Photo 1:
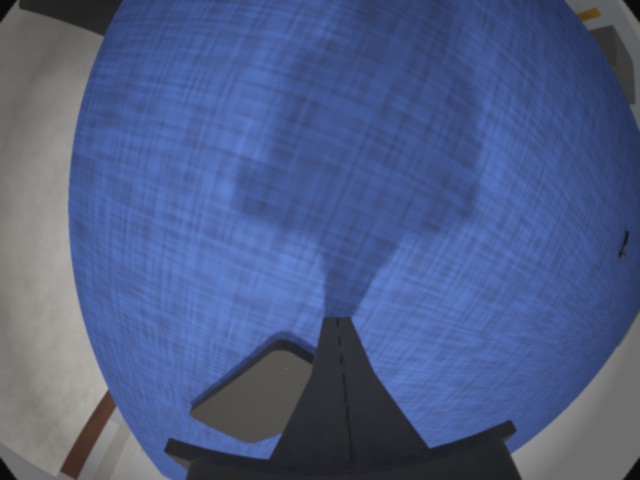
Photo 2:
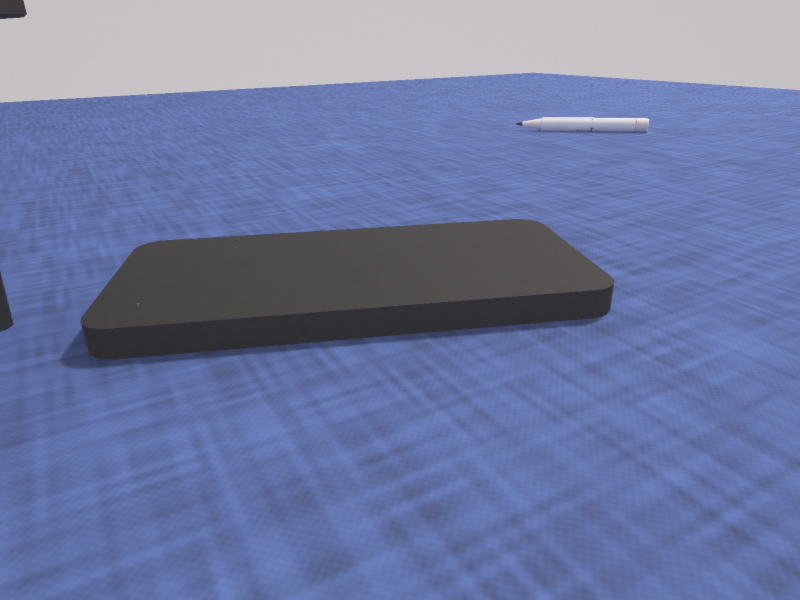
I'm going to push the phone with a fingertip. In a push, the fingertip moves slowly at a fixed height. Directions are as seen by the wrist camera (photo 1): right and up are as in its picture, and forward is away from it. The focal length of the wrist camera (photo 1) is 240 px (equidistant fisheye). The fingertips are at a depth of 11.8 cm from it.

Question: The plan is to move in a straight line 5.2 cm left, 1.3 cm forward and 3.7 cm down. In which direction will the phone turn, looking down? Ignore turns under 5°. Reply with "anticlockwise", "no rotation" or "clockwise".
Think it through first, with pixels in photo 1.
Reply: The push goes from (336, 325) to (250, 369).
In photo 1, it goes mostly left.
The center of mass is at (260, 408).
The push's line passes above the center of mass.
Pushing left, above the center of mass, turns it counterclockwise.
Answer: anticlockwise
